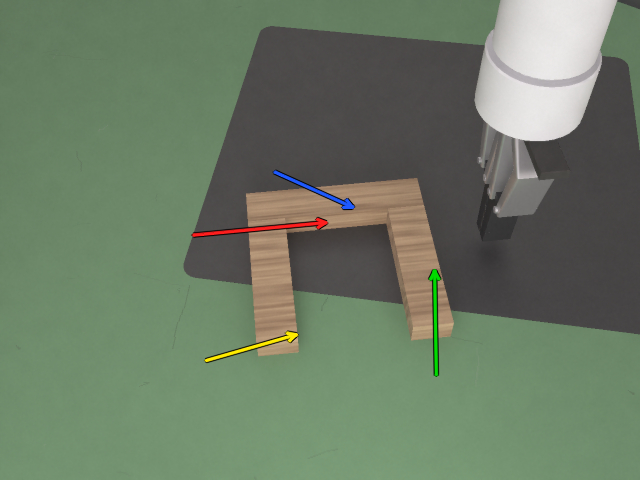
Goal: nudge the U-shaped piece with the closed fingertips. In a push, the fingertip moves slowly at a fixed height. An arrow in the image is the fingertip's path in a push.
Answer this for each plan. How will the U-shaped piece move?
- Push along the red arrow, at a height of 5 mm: It slides, and turns clockwise by about 15° (seen from above).
